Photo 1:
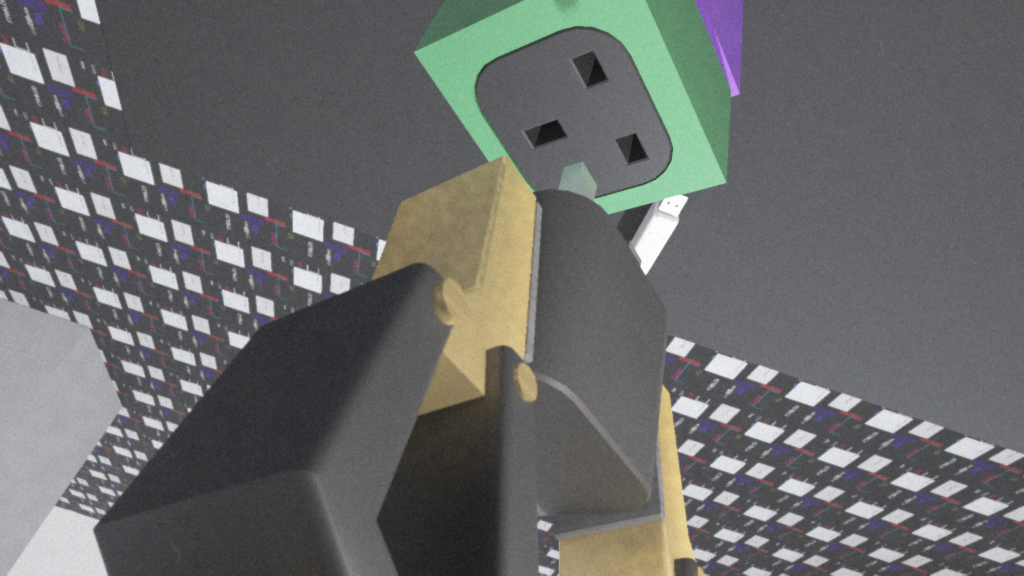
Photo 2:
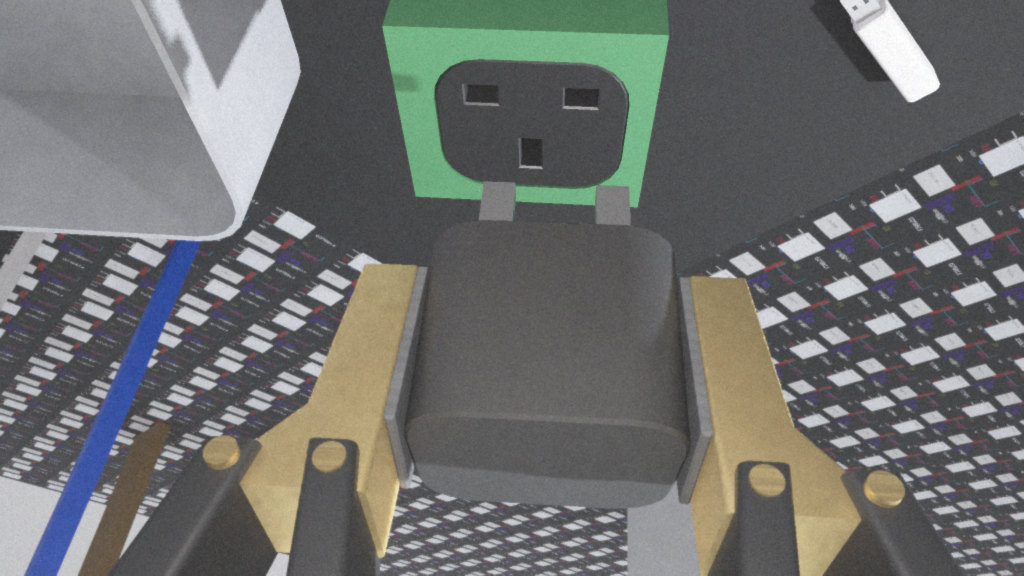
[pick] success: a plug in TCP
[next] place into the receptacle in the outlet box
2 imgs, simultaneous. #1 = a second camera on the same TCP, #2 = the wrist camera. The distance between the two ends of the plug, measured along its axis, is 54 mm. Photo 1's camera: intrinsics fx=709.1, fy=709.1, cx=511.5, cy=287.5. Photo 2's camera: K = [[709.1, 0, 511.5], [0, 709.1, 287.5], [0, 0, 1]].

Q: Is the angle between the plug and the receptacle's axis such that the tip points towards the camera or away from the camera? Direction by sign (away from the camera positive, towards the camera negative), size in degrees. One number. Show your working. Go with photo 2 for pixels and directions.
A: If it were straight, the plug would be seen about 49° from end-on
It's seen about 49° from end-on
Its rear end leans 49 - 49 = 0°
Answer: 0
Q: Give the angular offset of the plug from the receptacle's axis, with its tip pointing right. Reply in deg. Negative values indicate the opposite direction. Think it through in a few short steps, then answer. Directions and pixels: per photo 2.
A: Tip at (554, 220)
50 mm back along its center line: (545, 447)
If it were straight, that would be at (539, 447)
The difference has a component of 6.0 px right
At about 5.97 px/mm, that's 6.0 / 5.97 = 1.0 mm
Its rear end leans asin(1.0 / 50) = 1° that way, so its tip points left
Answer: -1
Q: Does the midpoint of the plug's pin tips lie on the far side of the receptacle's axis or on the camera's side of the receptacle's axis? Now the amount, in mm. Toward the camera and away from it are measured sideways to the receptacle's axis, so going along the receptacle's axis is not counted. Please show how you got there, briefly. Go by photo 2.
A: Photo 2: tip at (554, 220), receptacle at (530, 129)
Photo 1: tip at (564, 225), receptacle at (573, 124)
Let g be the gap along the axis, d the offset away from photo 2's camera, and s the offset to the right in photo 2
s ≈ 6.8 mm
In photo 2 it looks 17.9 mm out along the axis: 0.68 g + 0.74 d - 0.02 s = 17.9
In photo 1 it looks 4.1 mm across the axis (right is positive): -0.79 d + 0.61 s = 4.1
Solving: g = 26.5 mm, d = 0.1 mm
Answer: Far side, 0.1 mm
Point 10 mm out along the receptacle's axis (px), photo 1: (565, 151)
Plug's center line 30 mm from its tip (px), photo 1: (536, 339)
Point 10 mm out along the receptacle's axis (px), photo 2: (527, 160)
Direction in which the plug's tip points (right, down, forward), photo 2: [0.07, -0.82, 0.58]
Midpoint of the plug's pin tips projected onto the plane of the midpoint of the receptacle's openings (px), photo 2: (560, 132)
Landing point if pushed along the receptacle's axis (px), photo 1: (584, 148)
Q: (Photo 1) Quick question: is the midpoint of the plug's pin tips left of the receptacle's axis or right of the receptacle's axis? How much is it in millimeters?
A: Right, 4.0 mm
